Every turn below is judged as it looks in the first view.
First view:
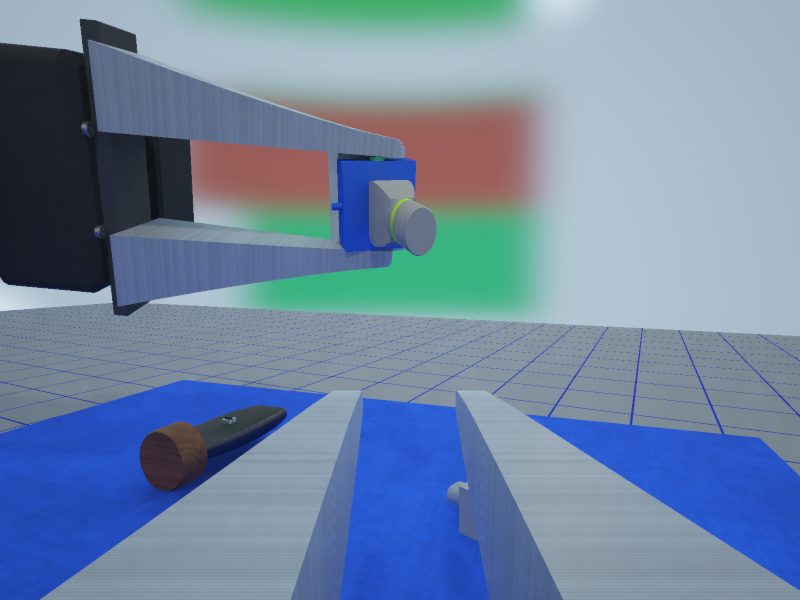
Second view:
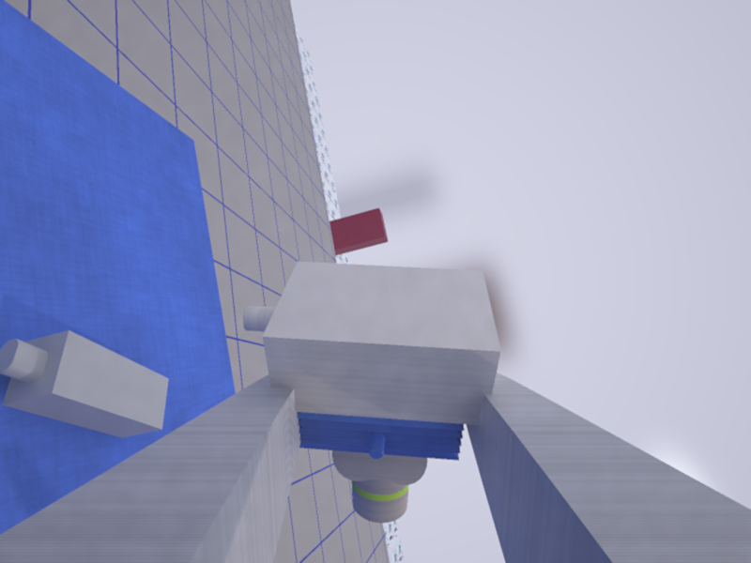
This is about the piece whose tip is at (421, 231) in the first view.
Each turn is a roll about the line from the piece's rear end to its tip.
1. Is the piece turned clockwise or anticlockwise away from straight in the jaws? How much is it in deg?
5° anticlockwise

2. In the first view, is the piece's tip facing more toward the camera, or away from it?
toward

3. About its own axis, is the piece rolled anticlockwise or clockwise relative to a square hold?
anticlockwise
